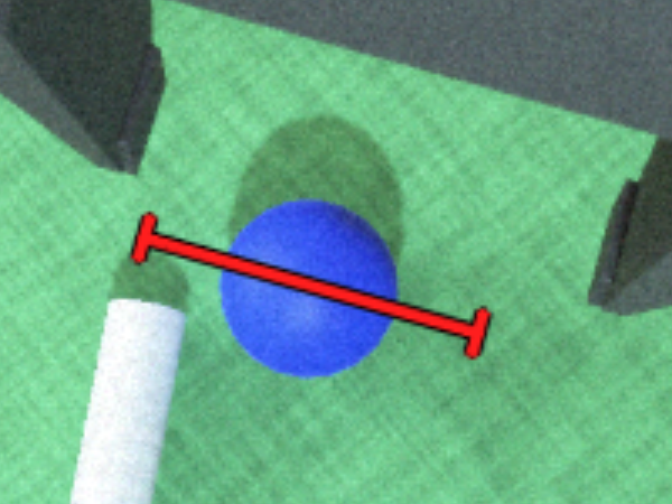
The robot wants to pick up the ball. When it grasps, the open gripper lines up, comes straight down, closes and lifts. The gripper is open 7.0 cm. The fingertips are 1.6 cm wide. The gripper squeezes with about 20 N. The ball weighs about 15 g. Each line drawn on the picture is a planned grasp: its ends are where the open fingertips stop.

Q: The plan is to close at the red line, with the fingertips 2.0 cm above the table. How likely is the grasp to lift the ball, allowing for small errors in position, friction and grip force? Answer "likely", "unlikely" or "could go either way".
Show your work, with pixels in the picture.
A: Open fingertips: (144, 238) and (477, 333)
Way in: clear.
The fingers overlap it by 1.6 cm from their tips.
Width at the pads: 3.4 cm
Once gripped, the pads press on it about 10° from head-on.
Weight: about 15 g
Center of mass: (309, 288), 0.1 cm horizontally from the middle of where it's gripped
The pads can hold that.
Answer: likely
